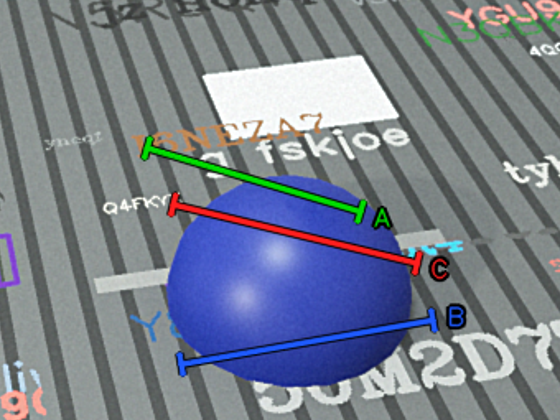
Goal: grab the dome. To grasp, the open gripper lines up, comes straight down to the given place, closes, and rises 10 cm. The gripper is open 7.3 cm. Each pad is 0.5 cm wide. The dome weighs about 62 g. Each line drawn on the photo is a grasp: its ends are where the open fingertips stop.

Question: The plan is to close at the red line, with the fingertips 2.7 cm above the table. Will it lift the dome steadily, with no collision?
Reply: No.
